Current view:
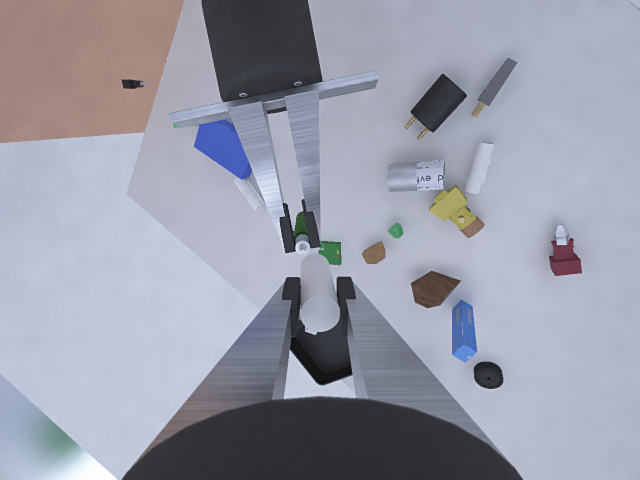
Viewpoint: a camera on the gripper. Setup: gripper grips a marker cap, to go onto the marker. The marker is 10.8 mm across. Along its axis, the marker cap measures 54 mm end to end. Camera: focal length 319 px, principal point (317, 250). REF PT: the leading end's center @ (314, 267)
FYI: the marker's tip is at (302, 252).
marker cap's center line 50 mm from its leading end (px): (319, 309)
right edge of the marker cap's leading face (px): (329, 266)
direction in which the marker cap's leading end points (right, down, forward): [-0.05, -0.30, 0.95]
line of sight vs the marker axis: 19 degrees
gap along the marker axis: 24.5 mm
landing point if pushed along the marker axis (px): (314, 252)

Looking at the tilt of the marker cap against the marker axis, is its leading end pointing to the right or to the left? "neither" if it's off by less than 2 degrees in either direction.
neither

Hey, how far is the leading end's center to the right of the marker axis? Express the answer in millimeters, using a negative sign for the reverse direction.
+7.4

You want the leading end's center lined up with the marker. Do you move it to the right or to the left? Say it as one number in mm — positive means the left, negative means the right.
+7.4

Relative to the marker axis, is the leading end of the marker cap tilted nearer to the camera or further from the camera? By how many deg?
further, 1 degree
